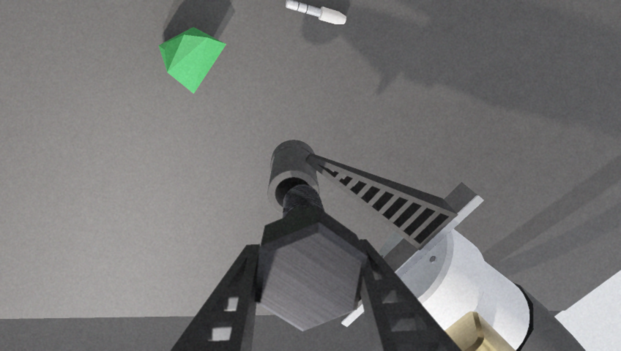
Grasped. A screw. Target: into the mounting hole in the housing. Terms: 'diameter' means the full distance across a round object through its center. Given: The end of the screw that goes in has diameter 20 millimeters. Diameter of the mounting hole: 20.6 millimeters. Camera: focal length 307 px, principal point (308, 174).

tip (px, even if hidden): (302, 202)
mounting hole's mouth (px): (293, 194)
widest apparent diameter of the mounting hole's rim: 37 px
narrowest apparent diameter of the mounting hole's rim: 33 px
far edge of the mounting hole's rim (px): (294, 210)
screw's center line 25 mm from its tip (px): (304, 219)
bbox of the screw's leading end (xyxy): [284, 185, 319, 218]
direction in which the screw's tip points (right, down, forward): [-0.05, -0.23, 0.97]
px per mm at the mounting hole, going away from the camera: 1.6
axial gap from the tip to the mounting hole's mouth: 1.04 cm
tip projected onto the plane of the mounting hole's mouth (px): (301, 193)
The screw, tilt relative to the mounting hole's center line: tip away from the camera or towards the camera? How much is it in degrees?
10° away
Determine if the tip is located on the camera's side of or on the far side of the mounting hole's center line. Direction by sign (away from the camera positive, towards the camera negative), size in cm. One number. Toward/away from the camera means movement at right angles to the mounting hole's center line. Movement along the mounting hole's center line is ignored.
-0.03
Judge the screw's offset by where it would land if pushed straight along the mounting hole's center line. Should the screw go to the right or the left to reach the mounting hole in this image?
The left
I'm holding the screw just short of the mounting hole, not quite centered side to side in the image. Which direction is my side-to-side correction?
Leftward.
